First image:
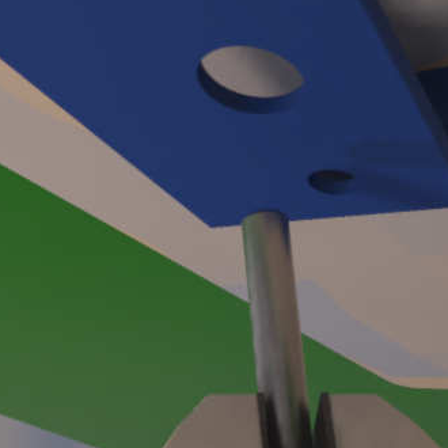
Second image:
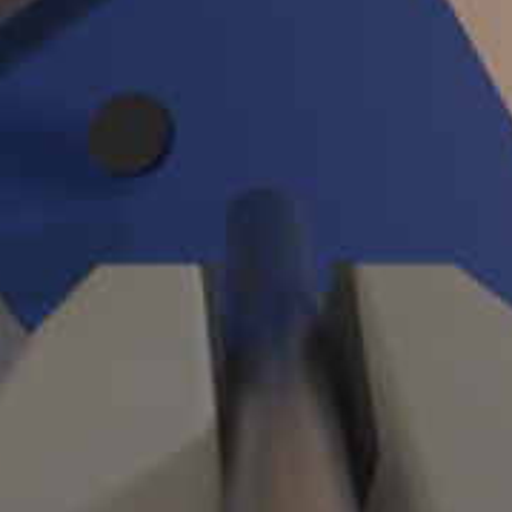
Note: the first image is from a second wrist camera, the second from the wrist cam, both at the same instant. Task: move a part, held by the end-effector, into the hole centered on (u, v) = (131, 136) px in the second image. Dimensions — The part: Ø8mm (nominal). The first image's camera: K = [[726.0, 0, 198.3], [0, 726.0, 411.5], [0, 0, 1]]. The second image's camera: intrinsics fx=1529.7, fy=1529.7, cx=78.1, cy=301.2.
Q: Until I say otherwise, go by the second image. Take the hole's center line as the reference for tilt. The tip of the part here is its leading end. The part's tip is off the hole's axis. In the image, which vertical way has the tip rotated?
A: Down
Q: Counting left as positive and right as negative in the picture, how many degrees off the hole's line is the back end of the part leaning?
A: 16°
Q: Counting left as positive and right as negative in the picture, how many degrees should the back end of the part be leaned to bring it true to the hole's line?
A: -16°
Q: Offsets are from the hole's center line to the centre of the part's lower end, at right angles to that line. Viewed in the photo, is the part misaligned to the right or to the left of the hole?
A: Right
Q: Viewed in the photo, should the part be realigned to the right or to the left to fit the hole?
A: Left
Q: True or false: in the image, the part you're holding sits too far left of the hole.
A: False
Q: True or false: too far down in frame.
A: True
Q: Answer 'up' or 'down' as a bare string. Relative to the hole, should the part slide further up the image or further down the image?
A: up
